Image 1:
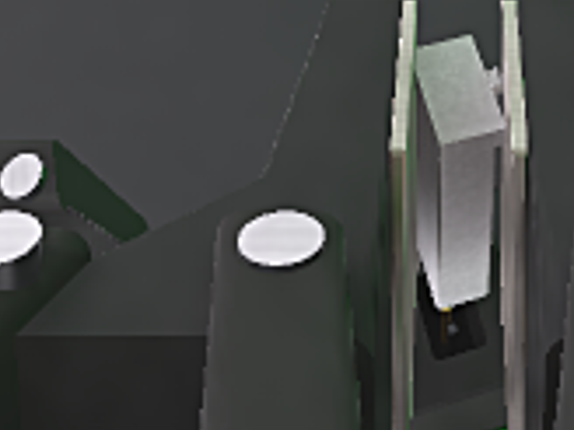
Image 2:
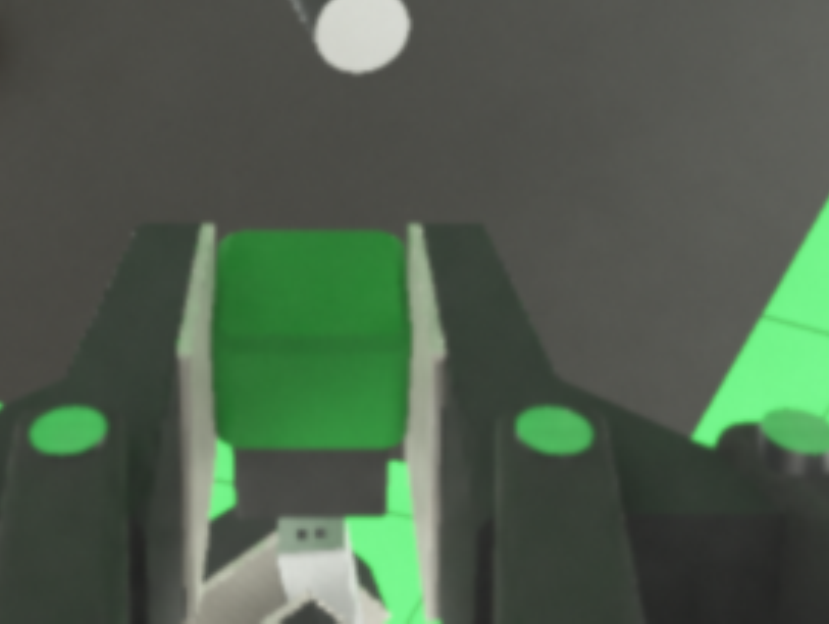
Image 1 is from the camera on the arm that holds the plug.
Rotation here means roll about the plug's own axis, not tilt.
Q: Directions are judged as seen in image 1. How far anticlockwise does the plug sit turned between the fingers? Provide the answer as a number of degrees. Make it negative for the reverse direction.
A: 17

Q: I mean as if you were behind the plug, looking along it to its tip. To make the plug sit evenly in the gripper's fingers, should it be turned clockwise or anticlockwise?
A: Clockwise

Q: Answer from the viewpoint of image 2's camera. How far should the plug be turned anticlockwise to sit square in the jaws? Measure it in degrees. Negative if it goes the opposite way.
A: 17

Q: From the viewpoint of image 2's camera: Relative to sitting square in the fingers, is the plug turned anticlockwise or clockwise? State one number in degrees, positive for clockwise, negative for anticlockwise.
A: 17
